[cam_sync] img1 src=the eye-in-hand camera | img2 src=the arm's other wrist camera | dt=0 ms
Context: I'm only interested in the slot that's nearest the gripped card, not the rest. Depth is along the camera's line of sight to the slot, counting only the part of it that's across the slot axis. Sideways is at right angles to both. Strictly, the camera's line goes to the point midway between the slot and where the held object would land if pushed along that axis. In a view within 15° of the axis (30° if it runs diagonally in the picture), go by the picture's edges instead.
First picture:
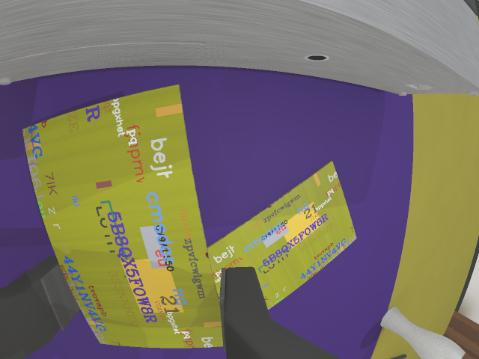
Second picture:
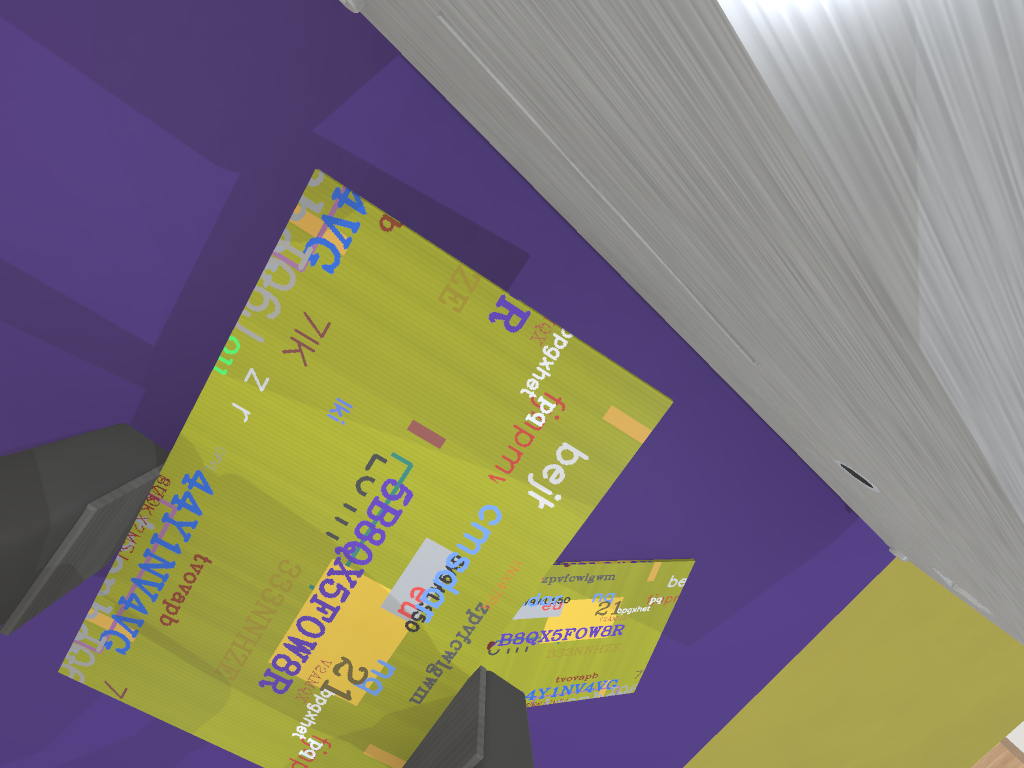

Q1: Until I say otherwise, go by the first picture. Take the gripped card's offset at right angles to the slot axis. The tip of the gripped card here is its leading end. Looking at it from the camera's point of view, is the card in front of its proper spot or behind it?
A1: behind
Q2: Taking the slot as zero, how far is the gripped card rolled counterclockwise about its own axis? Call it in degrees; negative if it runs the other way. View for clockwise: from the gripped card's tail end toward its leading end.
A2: 19
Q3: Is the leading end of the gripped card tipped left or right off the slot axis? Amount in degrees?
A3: Left, 6 degrees
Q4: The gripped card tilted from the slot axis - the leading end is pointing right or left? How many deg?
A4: Left, 6 degrees
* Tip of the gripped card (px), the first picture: (86, 106)
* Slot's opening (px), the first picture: (94, 45)
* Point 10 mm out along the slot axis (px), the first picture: (92, 84)
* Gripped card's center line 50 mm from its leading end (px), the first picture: (126, 271)
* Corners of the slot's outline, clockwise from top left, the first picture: (0, 60), (201, 42), (200, 44), (3, 62)
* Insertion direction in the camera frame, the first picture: [-0.01, -0.98, -0.22]
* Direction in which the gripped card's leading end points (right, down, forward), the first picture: [-0.13, -0.96, -0.24]
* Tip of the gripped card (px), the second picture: (505, 290)
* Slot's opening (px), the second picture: (637, 232)
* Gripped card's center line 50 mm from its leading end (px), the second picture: (323, 580)
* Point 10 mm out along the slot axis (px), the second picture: (577, 303)
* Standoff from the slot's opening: 14 mm
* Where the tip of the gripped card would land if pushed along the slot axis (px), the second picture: (578, 201)
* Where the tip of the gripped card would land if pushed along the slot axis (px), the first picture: (87, 57)
